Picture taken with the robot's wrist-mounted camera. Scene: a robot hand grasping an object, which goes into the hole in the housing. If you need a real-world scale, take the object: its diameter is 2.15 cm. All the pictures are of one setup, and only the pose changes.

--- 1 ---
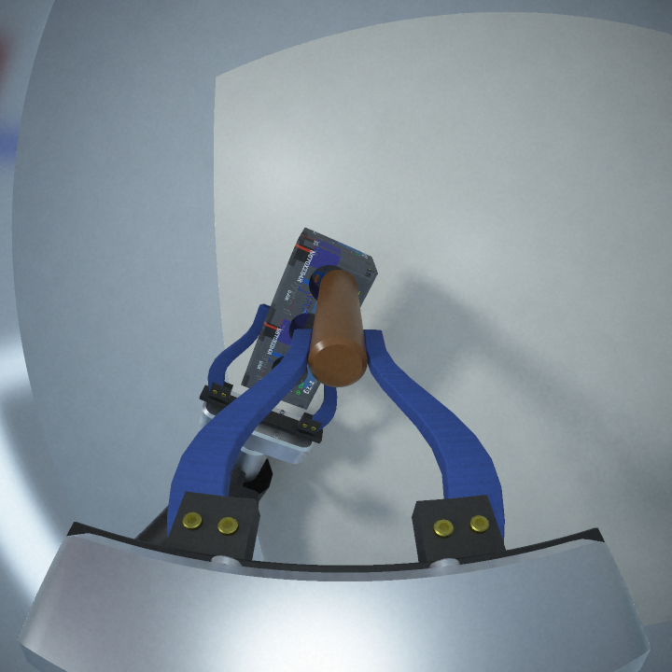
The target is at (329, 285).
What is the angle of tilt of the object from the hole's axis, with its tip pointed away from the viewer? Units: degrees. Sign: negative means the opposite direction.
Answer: 0

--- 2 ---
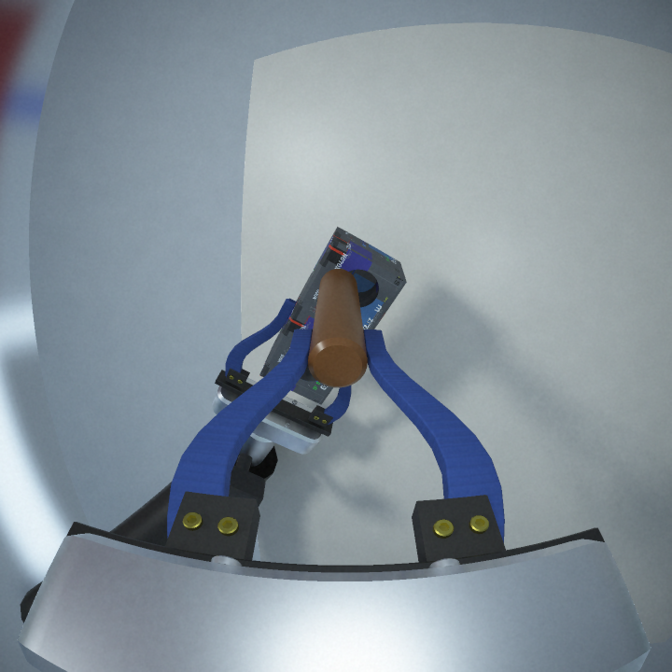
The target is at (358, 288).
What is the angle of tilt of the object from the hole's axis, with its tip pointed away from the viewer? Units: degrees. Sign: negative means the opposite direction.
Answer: 2

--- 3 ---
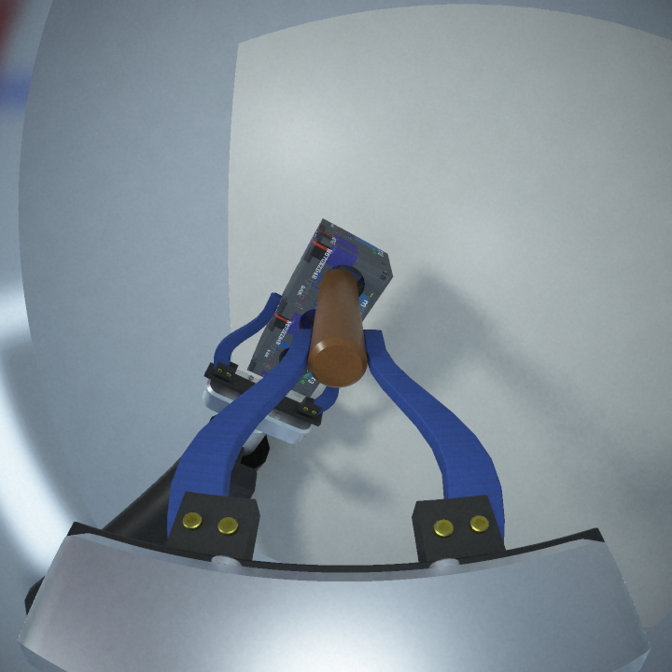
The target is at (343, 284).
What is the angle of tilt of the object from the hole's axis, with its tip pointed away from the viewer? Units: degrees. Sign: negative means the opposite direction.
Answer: 6

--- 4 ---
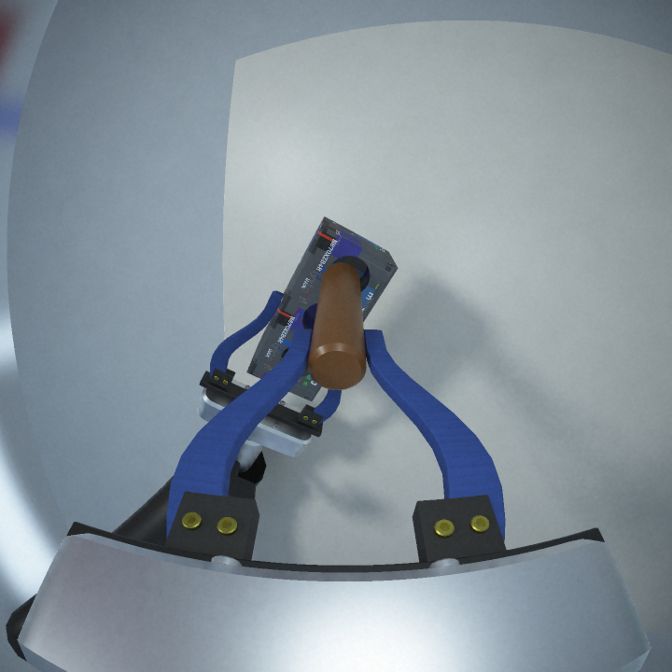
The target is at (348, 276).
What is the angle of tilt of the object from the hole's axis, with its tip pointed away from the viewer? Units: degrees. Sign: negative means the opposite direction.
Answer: -4

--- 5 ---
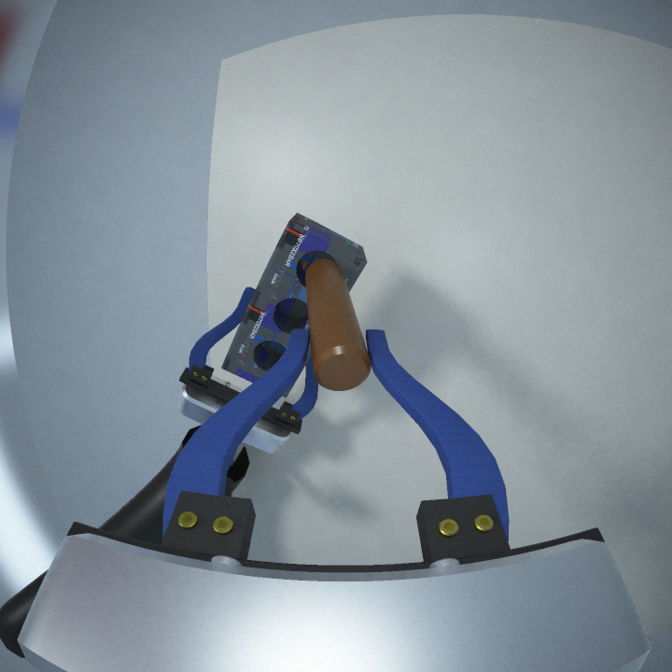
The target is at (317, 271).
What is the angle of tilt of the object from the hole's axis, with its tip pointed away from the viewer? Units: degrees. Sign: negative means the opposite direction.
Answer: -5
